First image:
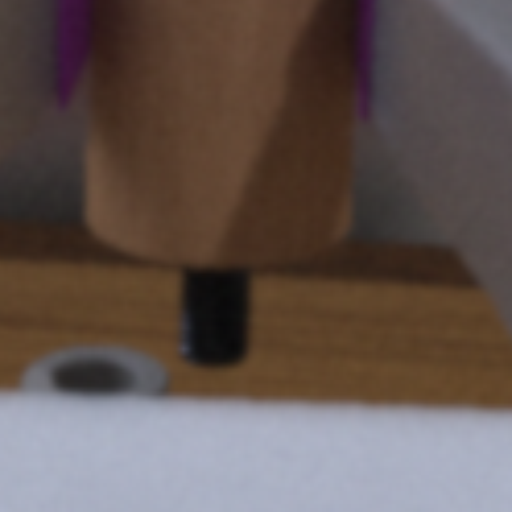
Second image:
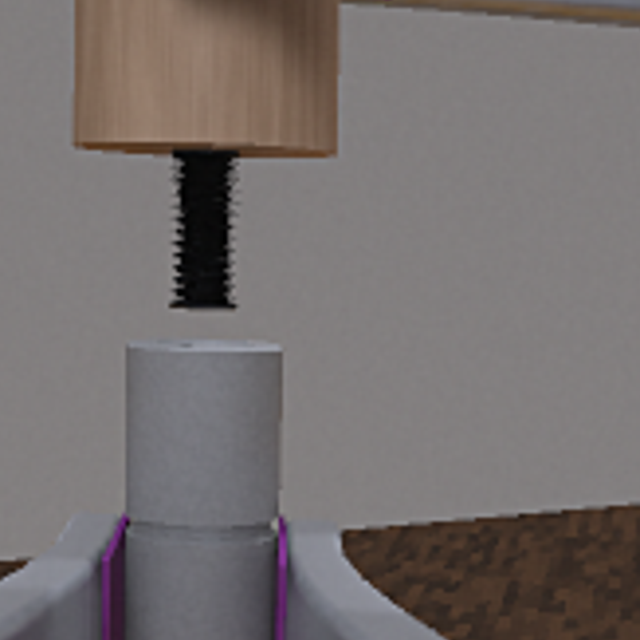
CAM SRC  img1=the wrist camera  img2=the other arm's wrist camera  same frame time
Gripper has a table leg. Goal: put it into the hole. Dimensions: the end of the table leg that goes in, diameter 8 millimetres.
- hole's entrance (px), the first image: (96, 377)
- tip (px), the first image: (214, 354)
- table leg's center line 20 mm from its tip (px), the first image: (219, 185)
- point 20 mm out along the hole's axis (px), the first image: (98, 208)
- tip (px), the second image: (202, 308)
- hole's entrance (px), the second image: (205, 343)
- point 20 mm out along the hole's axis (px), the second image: (208, 140)
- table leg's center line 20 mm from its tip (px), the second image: (206, 118)
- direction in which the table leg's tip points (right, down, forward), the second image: [-0.03, 0.98, 0.22]
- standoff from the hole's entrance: 3 mm
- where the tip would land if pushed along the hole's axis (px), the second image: (202, 335)
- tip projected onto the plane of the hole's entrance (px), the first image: (213, 379)
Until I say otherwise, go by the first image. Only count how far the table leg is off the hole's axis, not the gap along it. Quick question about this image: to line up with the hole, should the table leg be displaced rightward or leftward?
It should be displaced leftward.
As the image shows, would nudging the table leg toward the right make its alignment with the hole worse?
Yes
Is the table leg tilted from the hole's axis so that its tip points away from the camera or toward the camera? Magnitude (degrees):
0 degrees
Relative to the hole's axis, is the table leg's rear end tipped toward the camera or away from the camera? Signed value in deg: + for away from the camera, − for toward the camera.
0
